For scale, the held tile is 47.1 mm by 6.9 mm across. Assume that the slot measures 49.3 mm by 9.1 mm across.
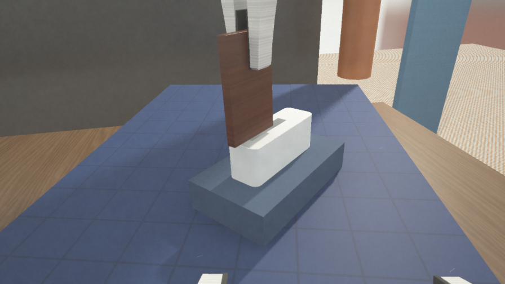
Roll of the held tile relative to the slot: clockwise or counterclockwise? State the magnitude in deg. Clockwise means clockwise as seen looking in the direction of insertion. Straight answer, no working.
0°
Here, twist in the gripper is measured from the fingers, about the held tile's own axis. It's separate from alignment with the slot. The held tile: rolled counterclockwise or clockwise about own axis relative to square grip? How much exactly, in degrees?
0°
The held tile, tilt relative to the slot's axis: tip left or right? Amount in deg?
1° right
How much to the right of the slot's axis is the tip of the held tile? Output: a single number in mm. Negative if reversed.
-11.3
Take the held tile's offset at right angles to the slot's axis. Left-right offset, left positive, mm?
11.3 mm
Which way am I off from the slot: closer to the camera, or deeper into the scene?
Closer to the camera.
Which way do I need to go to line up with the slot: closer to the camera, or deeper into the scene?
Deeper into the scene.
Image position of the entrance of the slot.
(266, 128)
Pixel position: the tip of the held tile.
(252, 135)
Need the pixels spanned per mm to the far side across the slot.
0.5
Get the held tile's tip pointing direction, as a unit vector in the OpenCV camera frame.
[0.05, 0.90, 0.44]
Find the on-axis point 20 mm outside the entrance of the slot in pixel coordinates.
(265, 105)
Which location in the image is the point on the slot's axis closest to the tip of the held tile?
(265, 123)
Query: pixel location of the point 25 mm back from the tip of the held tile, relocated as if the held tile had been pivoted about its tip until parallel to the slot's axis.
(250, 104)
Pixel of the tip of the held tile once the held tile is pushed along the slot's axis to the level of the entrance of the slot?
(252, 140)
